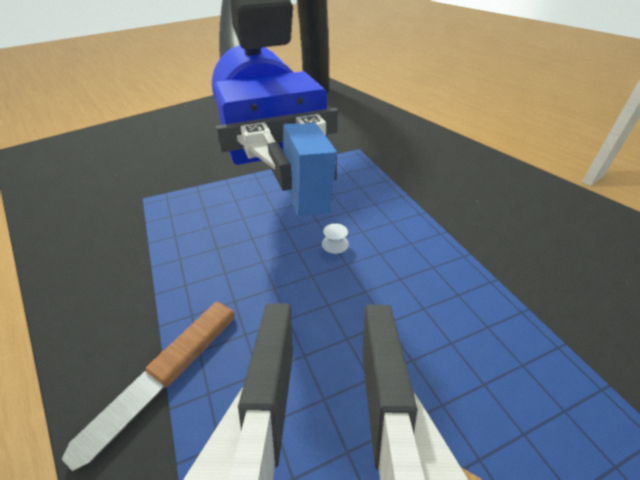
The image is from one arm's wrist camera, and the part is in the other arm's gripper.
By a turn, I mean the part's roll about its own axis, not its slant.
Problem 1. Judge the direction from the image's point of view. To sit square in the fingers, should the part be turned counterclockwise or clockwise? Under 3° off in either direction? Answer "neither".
counterclockwise

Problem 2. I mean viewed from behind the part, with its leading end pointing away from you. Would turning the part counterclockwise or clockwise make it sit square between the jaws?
clockwise

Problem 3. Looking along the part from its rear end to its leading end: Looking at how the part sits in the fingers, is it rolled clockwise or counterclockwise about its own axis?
counterclockwise

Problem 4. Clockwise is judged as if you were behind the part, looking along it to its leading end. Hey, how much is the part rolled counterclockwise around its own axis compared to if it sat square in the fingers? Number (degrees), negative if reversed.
5
